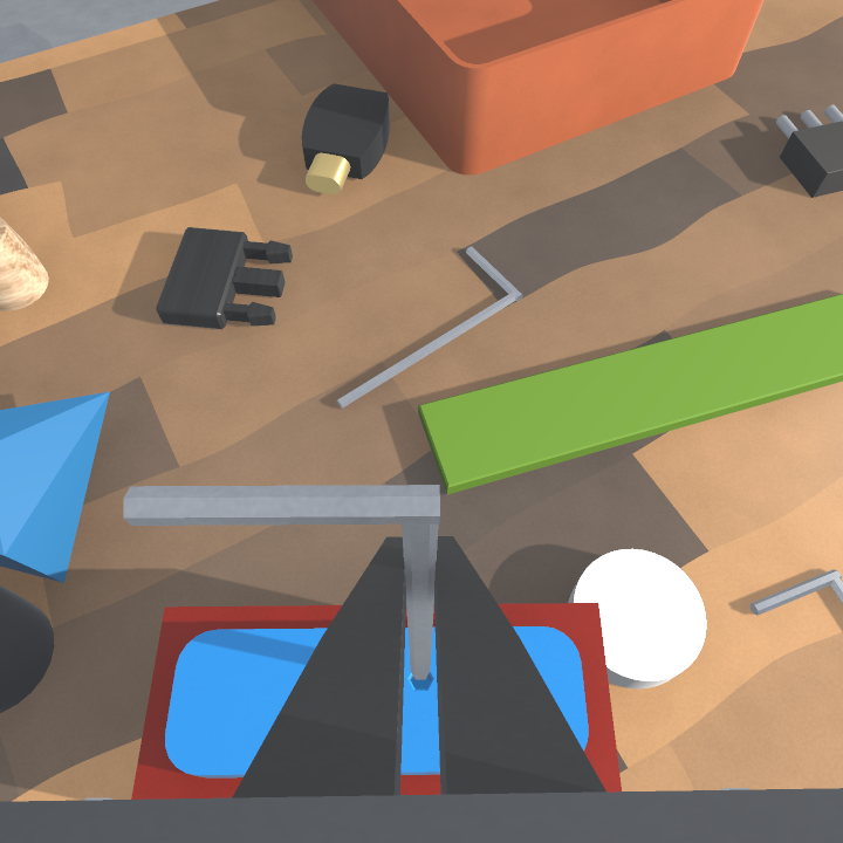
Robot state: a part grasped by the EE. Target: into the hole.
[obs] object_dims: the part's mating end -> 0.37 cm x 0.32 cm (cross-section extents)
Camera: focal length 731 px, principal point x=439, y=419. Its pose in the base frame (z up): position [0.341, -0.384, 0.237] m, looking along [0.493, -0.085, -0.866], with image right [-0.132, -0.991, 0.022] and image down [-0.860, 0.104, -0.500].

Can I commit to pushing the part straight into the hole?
Yes. It's lined up and straight, so slide it straight in.
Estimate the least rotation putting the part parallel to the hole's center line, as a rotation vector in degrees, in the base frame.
[0, 0, 0]
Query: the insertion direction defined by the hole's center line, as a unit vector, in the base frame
[0.00, 0.00, -1.00]
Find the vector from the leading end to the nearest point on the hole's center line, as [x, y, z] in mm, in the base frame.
[0.2, -0.1, 0.0]
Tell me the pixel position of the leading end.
x=420, y=671
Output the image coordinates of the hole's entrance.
x=420, y=678
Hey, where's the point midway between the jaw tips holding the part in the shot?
x=420, y=567
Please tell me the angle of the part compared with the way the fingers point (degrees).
47°
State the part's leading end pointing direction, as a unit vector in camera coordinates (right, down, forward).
[-0.02, 0.50, 0.86]
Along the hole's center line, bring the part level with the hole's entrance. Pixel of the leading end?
x=420, y=679
